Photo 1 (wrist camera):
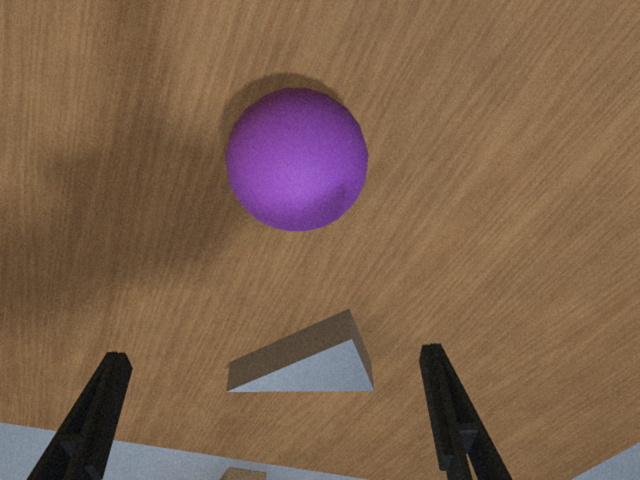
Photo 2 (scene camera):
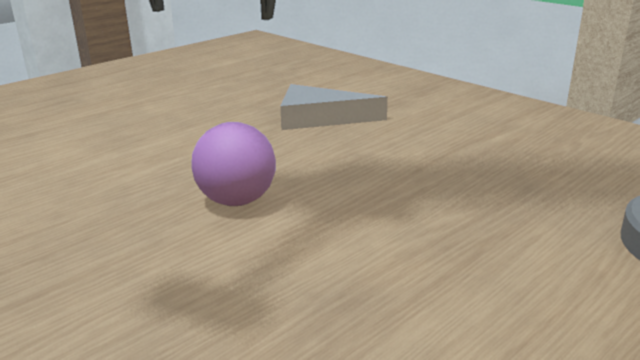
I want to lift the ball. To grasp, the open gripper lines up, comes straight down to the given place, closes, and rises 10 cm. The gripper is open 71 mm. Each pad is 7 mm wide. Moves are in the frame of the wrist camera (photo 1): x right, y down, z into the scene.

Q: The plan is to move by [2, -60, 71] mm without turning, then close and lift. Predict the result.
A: It slips out of the fingers as they lift.

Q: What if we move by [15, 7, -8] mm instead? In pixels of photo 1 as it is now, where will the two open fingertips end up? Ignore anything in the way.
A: [183, 399] and [492, 391]

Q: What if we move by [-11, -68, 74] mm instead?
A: [172, 139] and [355, 135]

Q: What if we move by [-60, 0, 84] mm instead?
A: [58, 311] and [232, 307]

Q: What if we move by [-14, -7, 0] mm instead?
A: [73, 332] and [363, 324]
